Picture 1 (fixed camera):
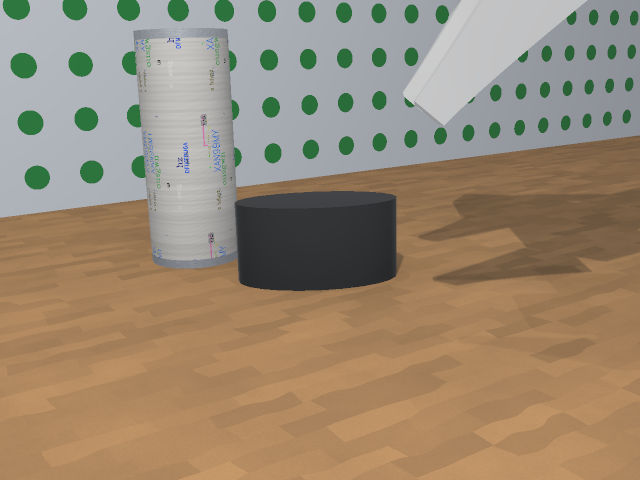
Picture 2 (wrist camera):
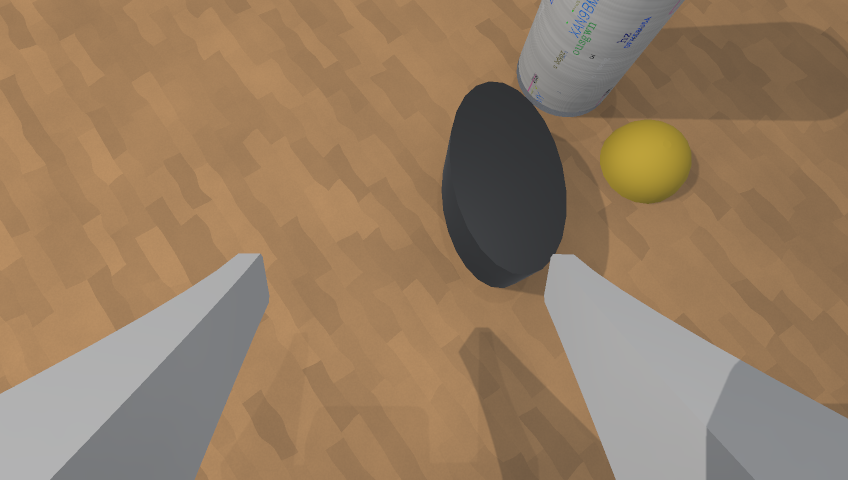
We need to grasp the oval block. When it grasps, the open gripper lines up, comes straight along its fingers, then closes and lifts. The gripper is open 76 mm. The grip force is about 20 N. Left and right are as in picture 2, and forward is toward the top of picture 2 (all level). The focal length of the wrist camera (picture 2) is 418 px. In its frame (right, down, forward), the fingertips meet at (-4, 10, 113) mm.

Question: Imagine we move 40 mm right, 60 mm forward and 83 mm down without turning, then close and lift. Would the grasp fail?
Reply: No.

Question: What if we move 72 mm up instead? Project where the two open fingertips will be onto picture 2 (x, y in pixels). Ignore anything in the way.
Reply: (24, 167) and (768, 175)
